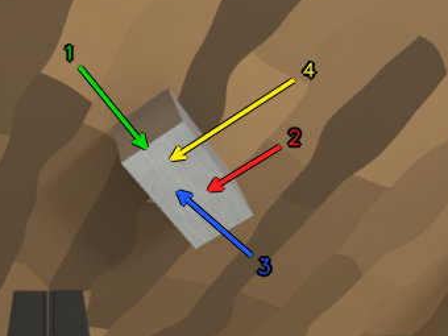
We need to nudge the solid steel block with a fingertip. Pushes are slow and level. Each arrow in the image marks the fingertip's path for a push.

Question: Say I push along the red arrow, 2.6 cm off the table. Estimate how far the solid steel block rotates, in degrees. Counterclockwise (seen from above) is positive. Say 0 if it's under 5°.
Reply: -25
